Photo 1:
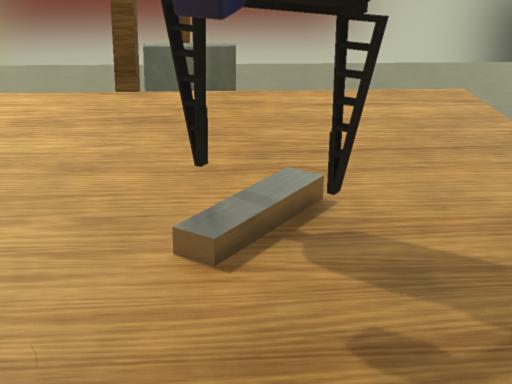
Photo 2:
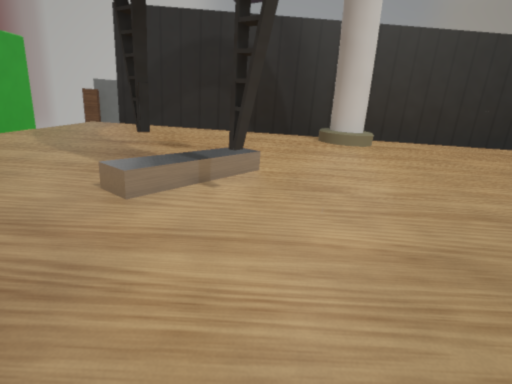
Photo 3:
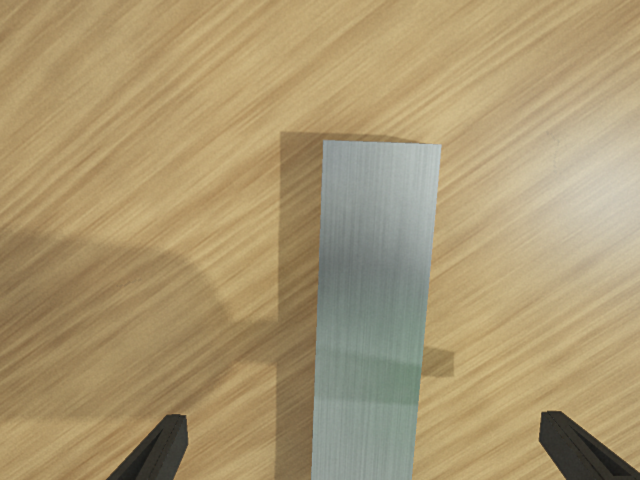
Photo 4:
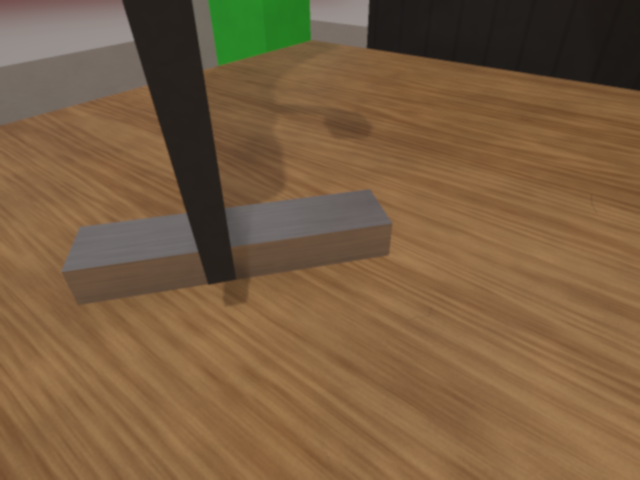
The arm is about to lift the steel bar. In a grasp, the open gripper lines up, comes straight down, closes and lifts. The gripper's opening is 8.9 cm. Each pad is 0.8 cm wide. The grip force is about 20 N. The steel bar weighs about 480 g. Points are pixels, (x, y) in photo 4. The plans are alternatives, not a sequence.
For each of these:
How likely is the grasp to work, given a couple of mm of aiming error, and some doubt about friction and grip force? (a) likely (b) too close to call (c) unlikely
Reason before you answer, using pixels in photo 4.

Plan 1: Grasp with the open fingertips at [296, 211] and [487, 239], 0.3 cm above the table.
Way in: clear.
The fingers overlap it by 1.4 cm from their tips.
They only catch its edge, so the first finger pushes it aside.
Answer: c

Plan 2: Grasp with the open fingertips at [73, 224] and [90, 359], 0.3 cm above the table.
Way in: clear.
The fingers overlap it by 1.4 cm from their tips.
They meet a corner or a slope.
That's too steep for friction to hold.
Answer: c

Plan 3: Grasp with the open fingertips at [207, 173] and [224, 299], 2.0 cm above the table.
Way in: clear.
Between the pads: nothing. They close 0.3 cm short of it.
Answer: c
